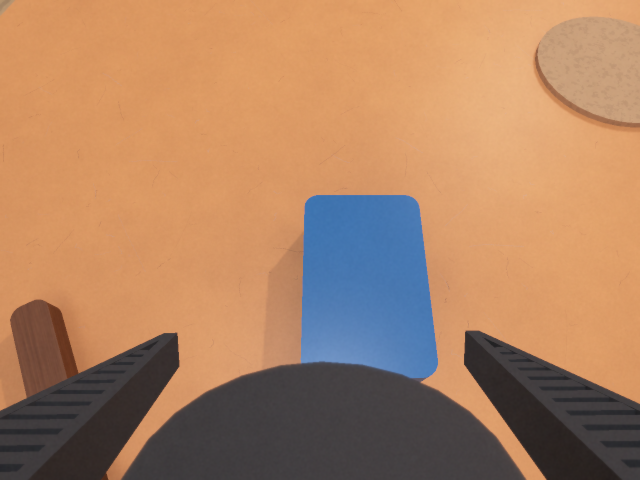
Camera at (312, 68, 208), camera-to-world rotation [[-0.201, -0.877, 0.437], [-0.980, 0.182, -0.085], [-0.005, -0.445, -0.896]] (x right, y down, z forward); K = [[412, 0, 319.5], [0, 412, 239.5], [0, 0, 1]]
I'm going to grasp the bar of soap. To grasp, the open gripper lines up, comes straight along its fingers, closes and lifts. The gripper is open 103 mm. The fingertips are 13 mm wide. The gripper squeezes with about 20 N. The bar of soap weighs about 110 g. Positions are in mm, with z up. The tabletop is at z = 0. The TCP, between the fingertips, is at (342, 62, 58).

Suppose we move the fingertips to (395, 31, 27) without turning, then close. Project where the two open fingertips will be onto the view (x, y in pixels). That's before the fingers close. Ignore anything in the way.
(256, 242) and (467, 240)

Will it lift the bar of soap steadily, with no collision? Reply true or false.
true
